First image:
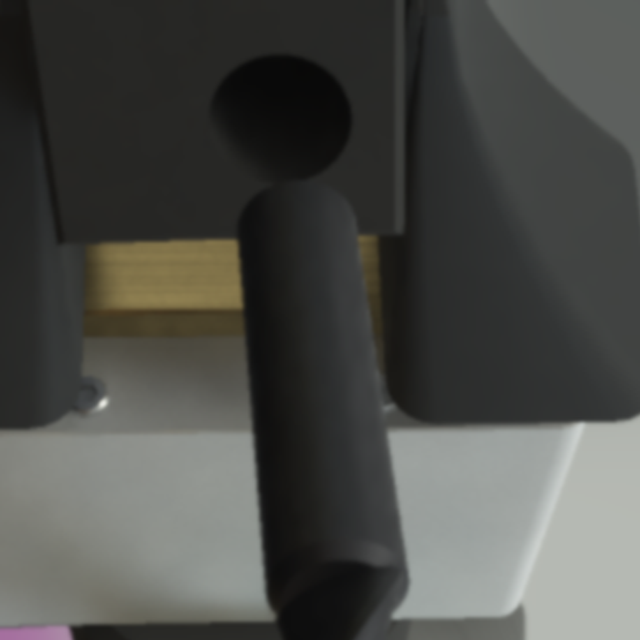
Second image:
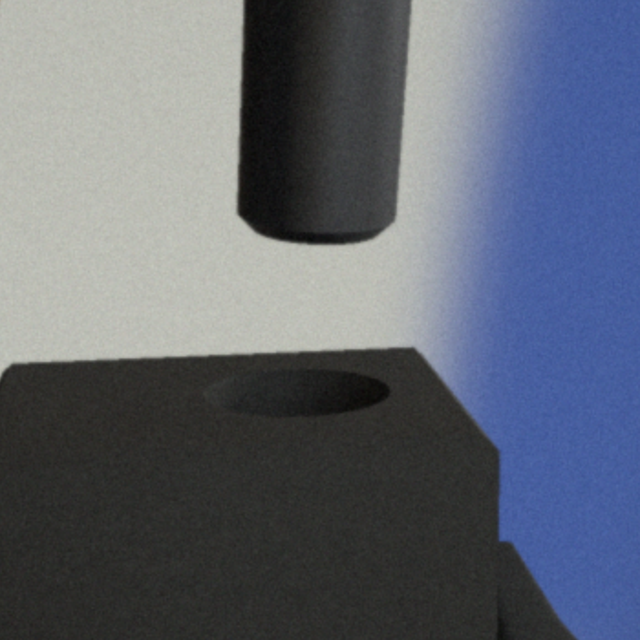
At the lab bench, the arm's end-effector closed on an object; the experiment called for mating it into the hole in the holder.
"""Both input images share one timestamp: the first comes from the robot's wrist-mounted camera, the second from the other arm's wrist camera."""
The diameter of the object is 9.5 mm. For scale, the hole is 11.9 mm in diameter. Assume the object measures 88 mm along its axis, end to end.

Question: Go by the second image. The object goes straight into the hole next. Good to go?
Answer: No. Swing the object's back end 4 degrees to the left and 5 degrees further from the camera, pivoting on its leading end. Move the object 1.3 mm to the left and 2.9 mm further from the camera. Then slide it straight in.
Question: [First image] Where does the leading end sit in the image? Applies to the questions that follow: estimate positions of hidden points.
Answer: (295, 222)
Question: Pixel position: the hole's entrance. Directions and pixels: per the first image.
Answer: (280, 120)
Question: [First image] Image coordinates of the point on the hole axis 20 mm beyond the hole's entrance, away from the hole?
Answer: (282, 254)
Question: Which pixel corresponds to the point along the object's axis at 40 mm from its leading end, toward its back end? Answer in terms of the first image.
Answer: (339, 603)
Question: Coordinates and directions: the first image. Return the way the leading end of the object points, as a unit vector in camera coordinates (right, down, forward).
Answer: [-0.09, -0.75, 0.65]
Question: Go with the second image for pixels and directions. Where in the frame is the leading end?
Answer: (315, 229)
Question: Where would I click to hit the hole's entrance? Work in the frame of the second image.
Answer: (296, 391)
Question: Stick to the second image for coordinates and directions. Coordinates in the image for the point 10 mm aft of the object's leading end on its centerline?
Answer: (324, 59)
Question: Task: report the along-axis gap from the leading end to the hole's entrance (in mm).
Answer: 10.8 mm
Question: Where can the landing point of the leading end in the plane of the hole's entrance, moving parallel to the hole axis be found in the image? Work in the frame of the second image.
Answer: (317, 403)
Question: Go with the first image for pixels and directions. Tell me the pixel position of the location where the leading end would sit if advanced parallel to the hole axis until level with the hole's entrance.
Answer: (294, 153)
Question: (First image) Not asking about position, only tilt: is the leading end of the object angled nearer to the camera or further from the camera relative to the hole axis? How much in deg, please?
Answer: nearer, 5 degrees
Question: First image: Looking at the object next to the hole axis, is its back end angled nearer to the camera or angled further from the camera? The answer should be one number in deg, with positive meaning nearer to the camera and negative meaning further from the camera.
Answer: -5
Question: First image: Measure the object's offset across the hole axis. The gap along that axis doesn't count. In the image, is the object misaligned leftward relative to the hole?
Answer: No
